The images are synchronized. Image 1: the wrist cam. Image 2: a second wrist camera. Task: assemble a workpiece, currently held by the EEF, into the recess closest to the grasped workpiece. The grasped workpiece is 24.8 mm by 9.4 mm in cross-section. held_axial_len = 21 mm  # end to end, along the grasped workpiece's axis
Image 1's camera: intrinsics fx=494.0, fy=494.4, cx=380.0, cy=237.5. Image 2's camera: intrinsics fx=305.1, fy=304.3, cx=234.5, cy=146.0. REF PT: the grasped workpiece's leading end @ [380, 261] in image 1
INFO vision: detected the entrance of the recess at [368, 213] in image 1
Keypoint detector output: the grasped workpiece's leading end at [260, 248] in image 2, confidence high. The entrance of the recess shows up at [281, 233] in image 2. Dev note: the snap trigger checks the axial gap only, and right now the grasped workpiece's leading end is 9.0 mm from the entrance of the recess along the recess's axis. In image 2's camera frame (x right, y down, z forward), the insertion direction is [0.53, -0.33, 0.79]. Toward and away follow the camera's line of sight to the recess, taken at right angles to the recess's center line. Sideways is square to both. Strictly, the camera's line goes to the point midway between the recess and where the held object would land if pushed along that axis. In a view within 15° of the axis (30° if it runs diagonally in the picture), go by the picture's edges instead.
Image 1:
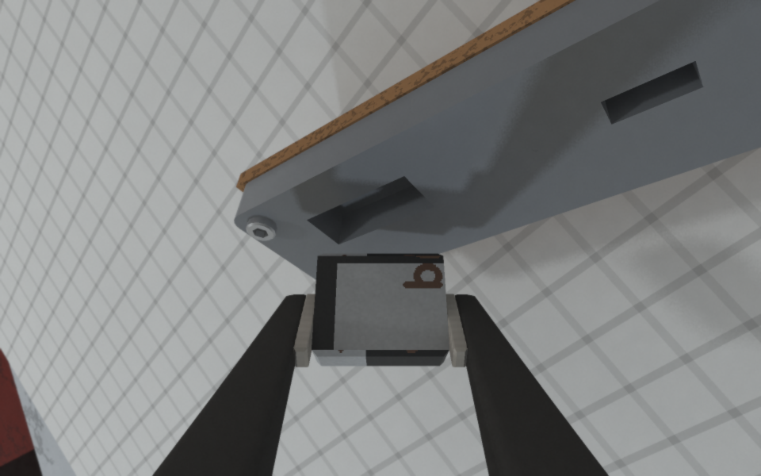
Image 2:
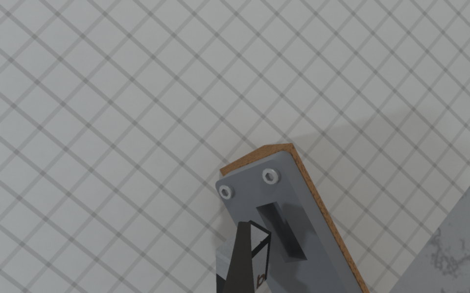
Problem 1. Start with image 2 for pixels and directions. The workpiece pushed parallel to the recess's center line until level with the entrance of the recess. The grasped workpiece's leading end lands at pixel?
[270, 235]
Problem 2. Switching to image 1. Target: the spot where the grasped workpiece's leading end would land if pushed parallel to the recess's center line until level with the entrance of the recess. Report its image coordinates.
[384, 226]
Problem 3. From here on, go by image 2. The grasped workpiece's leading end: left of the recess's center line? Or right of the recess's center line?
Left
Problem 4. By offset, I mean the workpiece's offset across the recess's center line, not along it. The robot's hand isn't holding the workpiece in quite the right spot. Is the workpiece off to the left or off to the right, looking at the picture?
It's off to the left.
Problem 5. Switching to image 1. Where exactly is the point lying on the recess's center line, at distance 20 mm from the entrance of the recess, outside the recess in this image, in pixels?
[357, 297]
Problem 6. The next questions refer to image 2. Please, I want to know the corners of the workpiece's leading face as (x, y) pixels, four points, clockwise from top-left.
[254, 221], [270, 231], [266, 274], [251, 263]
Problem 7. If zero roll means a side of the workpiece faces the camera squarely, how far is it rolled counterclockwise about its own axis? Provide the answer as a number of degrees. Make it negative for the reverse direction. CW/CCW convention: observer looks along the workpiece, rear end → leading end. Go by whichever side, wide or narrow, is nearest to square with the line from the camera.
26.5
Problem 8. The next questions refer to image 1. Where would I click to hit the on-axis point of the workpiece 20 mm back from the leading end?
[380, 358]
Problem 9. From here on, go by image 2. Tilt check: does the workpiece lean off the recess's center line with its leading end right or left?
Right
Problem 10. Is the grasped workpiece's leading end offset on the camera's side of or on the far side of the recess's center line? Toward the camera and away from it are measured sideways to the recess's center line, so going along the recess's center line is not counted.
Far side
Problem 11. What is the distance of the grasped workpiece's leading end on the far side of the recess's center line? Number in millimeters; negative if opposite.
4.7
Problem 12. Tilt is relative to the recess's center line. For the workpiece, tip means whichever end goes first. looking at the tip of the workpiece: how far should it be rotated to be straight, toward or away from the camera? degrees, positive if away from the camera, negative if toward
+7.8°
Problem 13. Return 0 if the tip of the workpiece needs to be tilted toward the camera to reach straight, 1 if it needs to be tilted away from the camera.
1
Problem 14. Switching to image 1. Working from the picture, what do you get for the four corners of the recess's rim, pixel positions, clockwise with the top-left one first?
[306, 220], [404, 176], [434, 206], [338, 244]
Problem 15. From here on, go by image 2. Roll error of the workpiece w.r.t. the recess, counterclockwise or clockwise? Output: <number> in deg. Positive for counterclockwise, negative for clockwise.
-37.8
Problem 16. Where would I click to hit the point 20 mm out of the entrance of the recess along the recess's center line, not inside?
[257, 265]
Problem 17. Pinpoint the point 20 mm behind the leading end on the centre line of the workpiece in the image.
[225, 283]
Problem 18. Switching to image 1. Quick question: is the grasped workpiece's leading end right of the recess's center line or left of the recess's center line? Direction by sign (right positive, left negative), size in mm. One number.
3.7
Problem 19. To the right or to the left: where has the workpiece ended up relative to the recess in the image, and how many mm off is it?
To the right, 3.7 mm
